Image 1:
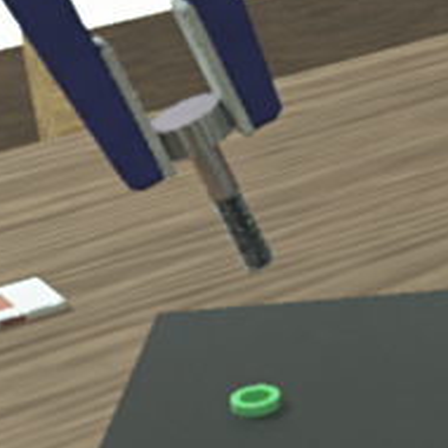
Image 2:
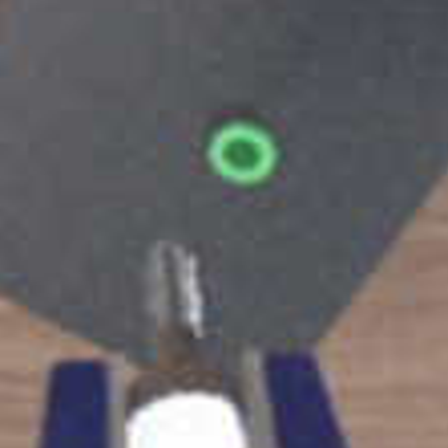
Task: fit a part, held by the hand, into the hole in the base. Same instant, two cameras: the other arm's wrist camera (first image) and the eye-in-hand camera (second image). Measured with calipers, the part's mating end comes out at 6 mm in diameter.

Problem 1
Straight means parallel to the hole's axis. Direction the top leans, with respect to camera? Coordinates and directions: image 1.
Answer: Toward the camera.
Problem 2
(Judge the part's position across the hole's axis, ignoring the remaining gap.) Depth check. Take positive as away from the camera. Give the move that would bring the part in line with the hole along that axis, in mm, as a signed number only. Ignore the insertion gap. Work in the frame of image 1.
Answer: -2.0
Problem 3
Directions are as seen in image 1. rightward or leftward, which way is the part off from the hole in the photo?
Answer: rightward
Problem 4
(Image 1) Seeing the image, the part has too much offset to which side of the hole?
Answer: The right
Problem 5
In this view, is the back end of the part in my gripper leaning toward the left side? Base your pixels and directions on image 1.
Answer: Yes
